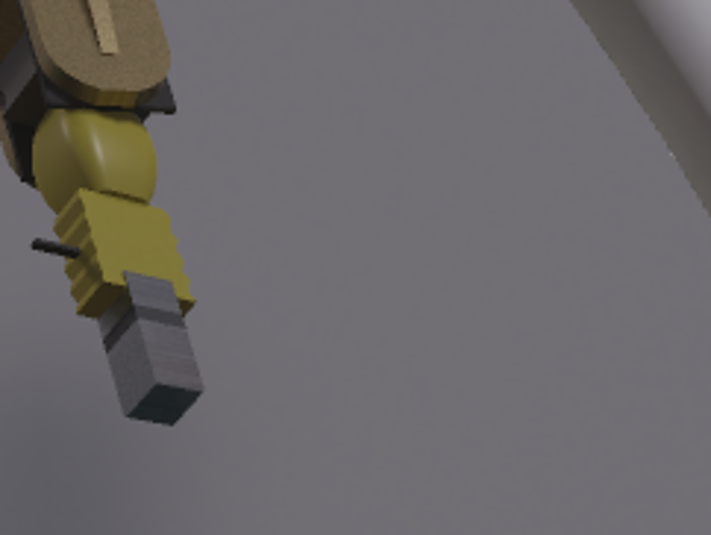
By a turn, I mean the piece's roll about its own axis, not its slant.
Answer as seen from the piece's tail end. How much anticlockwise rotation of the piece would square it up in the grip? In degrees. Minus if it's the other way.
-16
